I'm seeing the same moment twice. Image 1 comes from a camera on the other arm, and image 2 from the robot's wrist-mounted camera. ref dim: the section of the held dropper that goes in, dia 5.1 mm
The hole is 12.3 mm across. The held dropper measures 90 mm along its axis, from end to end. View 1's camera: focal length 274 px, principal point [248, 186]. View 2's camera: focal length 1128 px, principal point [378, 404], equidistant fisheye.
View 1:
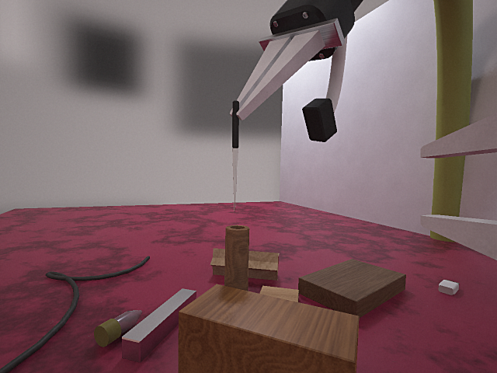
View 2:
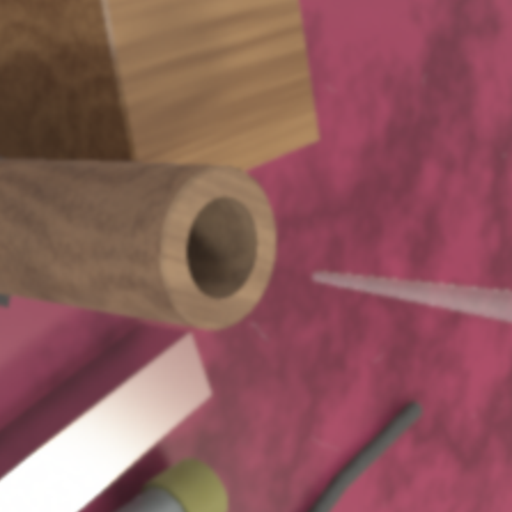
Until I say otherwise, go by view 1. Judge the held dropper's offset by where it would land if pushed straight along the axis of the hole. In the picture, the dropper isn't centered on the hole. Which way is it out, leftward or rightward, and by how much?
Leftward, 2.7 mm
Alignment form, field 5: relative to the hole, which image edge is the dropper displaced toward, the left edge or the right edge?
Left edge
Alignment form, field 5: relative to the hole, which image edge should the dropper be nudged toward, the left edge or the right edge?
Right edge
